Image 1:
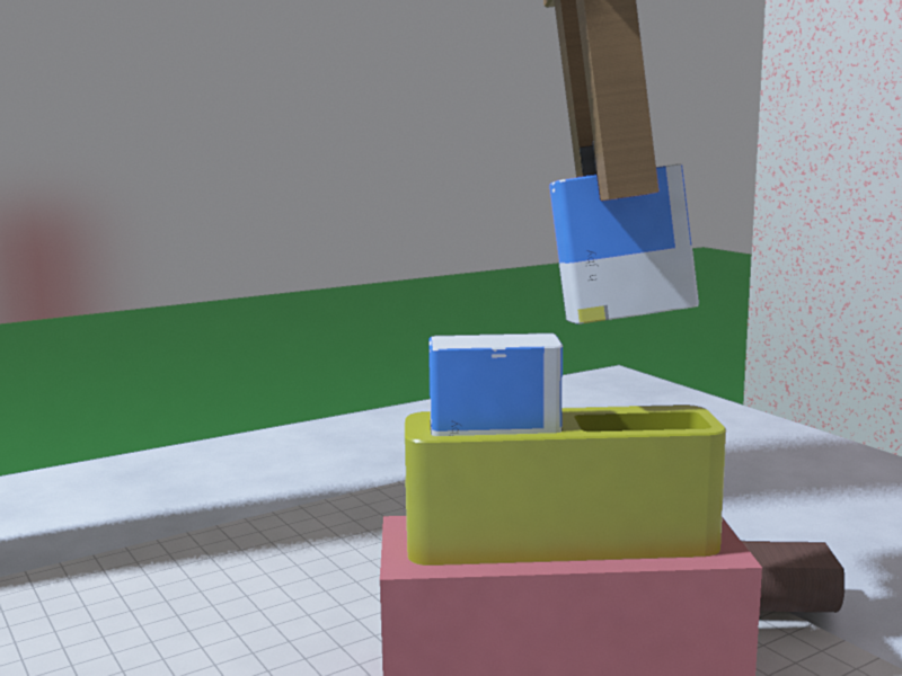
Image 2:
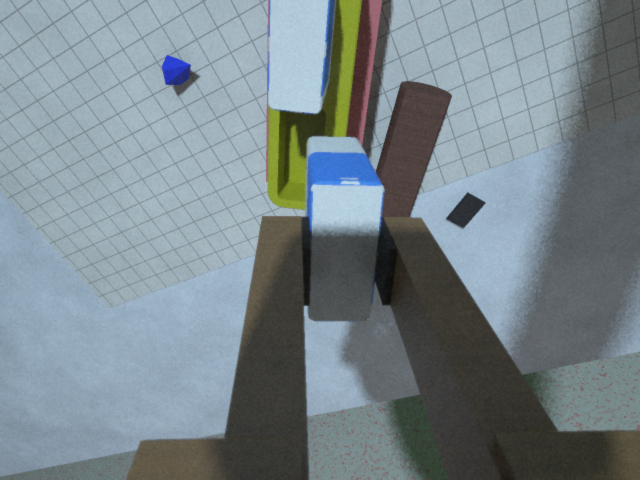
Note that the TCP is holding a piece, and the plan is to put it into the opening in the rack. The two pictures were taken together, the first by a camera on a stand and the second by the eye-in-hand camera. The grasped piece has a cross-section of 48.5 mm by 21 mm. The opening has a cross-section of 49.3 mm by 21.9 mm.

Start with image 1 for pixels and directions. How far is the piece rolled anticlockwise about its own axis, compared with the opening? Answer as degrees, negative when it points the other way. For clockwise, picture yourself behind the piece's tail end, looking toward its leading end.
3

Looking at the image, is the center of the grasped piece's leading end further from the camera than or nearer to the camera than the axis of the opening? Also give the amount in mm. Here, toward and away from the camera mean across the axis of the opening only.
17.0 mm further

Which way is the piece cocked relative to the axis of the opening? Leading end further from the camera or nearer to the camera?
Nearer

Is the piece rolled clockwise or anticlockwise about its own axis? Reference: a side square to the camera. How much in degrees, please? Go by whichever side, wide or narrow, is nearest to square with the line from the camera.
14° anticlockwise
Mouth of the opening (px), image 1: (641, 421)
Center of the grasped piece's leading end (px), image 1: (631, 313)
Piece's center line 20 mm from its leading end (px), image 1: (625, 262)
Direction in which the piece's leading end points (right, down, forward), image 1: [0.14, 0.99, 0.10]
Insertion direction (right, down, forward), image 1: [0.01, 0.97, 0.22]
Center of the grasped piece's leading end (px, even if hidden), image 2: (330, 194)
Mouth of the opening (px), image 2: (300, 156)
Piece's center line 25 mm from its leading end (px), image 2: (335, 218)
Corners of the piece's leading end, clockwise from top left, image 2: (308, 137), (358, 138), (350, 245), (305, 245)
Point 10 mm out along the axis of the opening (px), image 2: (297, 164)
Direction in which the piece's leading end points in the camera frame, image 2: [-0.05, -0.45, 0.89]
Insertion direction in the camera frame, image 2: [0.09, -0.54, 0.84]
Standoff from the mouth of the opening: 38.5 mm
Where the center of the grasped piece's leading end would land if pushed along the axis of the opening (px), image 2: (336, 159)
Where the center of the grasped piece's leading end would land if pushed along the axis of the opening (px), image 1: (629, 408)
